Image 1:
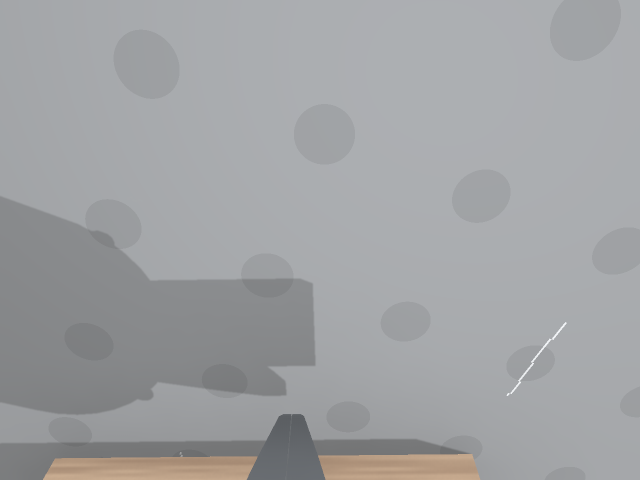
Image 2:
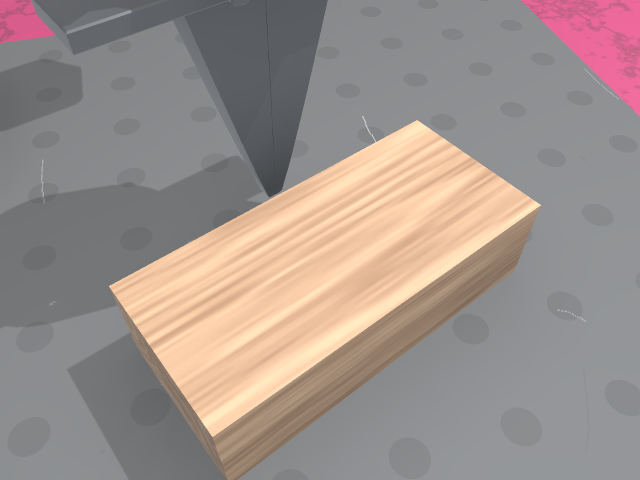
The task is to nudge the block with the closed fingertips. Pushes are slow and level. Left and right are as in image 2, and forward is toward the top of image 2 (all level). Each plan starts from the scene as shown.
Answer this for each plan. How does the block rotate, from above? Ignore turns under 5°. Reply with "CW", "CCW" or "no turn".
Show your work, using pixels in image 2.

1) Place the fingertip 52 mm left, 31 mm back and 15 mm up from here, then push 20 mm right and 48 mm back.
Center of mass: [336, 277]
Path: [111, 225] to [141, 349]
Looking along the push, its line passes 64 mm right of the center of mass.
Pushing on the right turns it counterclockwise.
Answer: CCW

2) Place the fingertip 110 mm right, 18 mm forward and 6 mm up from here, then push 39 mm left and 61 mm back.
Center of mass: [336, 277]
Path: [543, 150] to [474, 269]
Looking along the push, its line passes 37 mm left of the center of mass.
Pushing on the left turns it clockwise.
Answer: CW

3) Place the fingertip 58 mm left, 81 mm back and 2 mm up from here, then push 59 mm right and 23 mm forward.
Center of mass: [336, 277]
Path: [64, 375] to [264, 311]
The line of the push goes through the center of mass.
That leaves almost no lever to turn it.
Answer: no turn

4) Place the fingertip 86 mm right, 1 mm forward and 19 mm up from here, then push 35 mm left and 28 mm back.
Center of mass: [336, 277]
Path: [499, 151] to [412, 205]
Looking along the push, its line passes 1 mm right of the center of mass.
That leaves almost no lever to turn it.
Answer: no turn

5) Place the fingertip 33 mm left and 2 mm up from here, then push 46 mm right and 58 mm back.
Center of mass: [336, 277]
Path: [187, 187] to [302, 311]
Looking along the push, its line passes 15 mm right of the center of mass.
Pushing on the right turns it counterclockwise.
Answer: CCW
